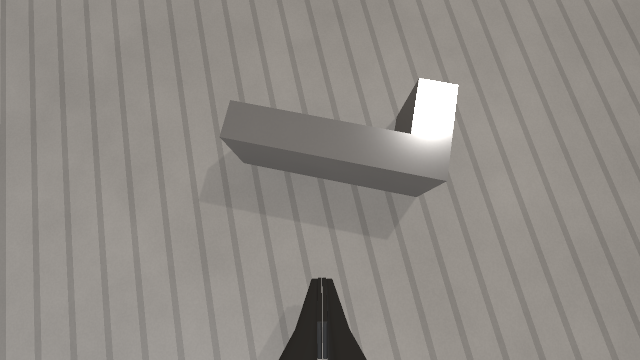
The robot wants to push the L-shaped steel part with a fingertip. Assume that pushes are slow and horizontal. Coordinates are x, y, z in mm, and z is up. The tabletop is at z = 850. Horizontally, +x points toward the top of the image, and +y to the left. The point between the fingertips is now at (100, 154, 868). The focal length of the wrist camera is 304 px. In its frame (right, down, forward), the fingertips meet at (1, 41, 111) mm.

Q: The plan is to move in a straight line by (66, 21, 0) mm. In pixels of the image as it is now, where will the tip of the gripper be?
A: (269, 124)

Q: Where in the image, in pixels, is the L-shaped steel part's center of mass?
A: (352, 148)

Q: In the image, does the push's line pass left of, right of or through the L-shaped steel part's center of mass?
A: Left of it

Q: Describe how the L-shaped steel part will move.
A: It slides, and turns clockwise by about 20° (seen from above).

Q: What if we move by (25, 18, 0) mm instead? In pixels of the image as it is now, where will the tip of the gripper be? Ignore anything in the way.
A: (275, 223)

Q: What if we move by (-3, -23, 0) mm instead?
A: (384, 302)
